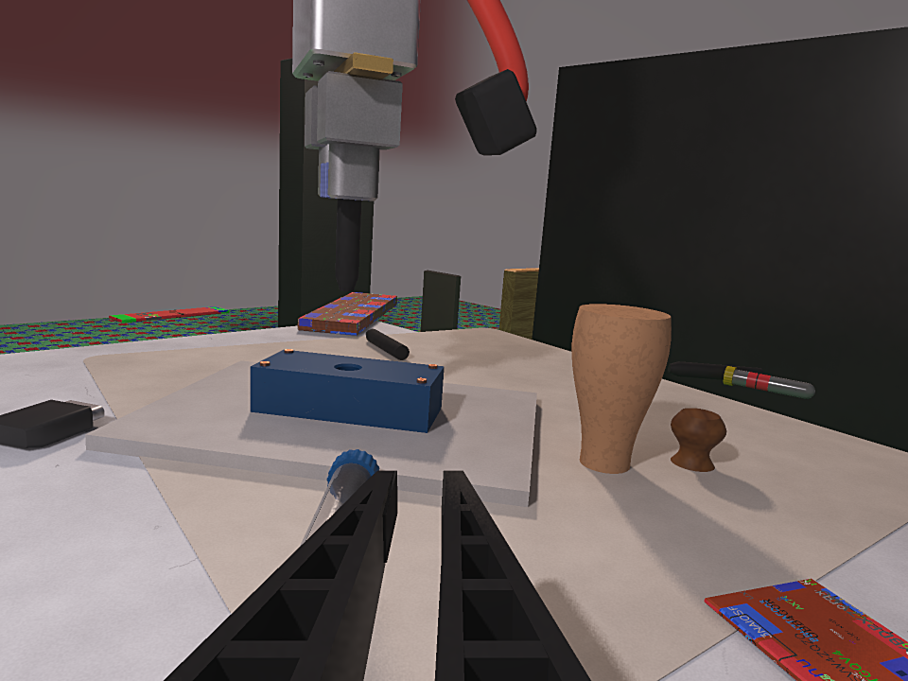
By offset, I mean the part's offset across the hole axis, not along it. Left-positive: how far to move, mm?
-2 mm

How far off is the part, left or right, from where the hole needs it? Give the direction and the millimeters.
2 mm left

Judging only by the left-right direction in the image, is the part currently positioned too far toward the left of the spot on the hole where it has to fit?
Yes
